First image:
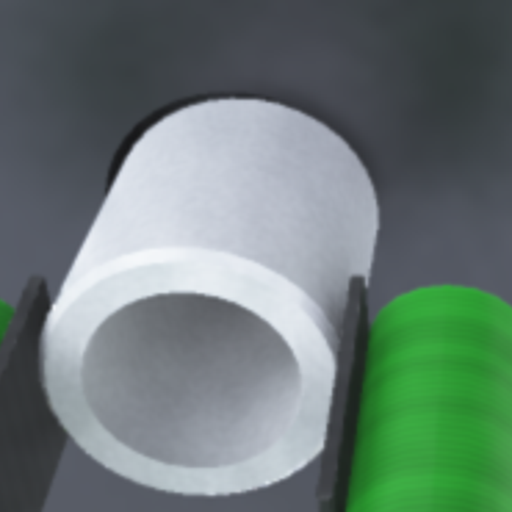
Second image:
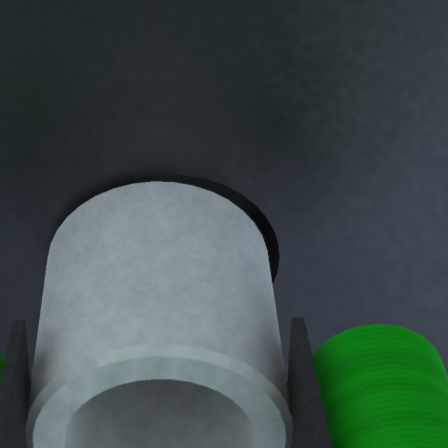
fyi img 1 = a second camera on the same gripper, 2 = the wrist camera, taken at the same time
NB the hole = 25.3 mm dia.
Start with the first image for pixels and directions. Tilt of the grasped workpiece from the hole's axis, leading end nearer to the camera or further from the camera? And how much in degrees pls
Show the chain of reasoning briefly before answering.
Leading end at [247, 212]
20 mm back along its center line: [201, 354]
If it were straight, that would be at [201, 354]
The difference has a component of 0.0 px nearer to the camera
At about 9.69 px/mm, that's 0.0 / 9.69 = 0.0 mm
Its tail end leans asin(0.0 / 20) = 0° that way
Final answer: 0°
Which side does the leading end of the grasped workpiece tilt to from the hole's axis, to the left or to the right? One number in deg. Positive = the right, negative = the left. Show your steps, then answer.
Leading end at [247, 212]
20 mm back along its center line: [201, 354]
If it were straight, that would be at [201, 354]
The difference has a component of 0.0 px to the right
At about 12.25 px/mm, that's 0.0 / 12.25 = 0.0 mm
Its tail end leans asin(0.0 / 20) = 0° that way
Final answer: 0
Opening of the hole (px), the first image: [236, 206]
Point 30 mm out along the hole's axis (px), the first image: [158, 434]
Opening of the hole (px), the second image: [168, 262]
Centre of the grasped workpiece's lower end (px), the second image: [158, 268]
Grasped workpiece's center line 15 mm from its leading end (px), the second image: [158, 373]
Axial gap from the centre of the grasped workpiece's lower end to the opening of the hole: 1.0 mm
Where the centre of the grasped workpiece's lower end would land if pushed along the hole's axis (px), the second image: [158, 262]
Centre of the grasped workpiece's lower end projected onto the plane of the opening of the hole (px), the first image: [249, 206]
